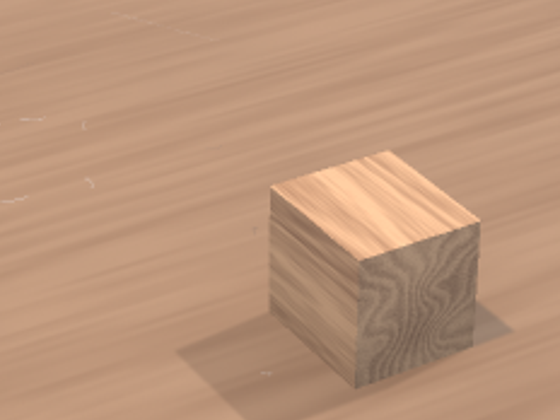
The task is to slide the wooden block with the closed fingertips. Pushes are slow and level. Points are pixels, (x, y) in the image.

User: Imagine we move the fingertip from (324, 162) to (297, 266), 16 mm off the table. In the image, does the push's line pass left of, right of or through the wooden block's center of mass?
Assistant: Left of it

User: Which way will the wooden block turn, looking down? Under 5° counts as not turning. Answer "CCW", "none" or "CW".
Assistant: CCW
